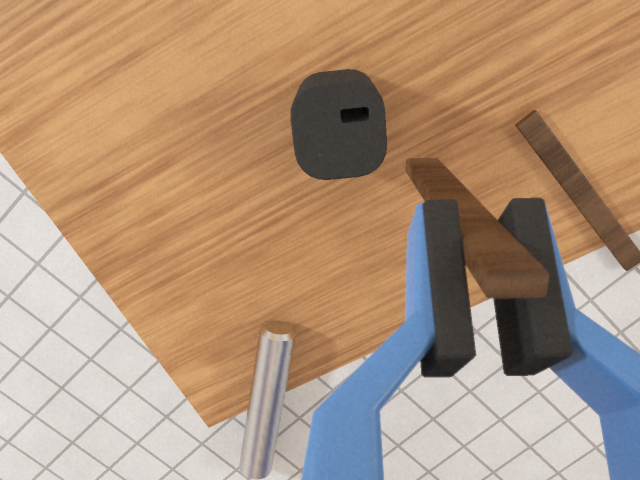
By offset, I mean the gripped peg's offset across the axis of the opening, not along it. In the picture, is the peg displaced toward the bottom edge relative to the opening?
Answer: Yes

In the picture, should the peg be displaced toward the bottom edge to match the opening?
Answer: No

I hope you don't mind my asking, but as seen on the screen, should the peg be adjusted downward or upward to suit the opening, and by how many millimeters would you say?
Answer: Upward, 8.9 mm

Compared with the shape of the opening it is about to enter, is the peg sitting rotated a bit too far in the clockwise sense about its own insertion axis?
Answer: Yes

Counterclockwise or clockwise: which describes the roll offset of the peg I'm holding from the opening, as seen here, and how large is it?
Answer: Clockwise, 5°.

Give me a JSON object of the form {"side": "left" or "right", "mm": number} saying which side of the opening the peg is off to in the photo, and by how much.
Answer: {"side": "right", "mm": 17.8}

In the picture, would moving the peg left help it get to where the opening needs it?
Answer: Yes

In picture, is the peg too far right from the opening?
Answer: Yes

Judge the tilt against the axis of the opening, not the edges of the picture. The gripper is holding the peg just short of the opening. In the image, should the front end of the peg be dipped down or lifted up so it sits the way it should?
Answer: up

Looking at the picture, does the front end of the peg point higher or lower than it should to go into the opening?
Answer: lower

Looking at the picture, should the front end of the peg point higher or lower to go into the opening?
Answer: higher
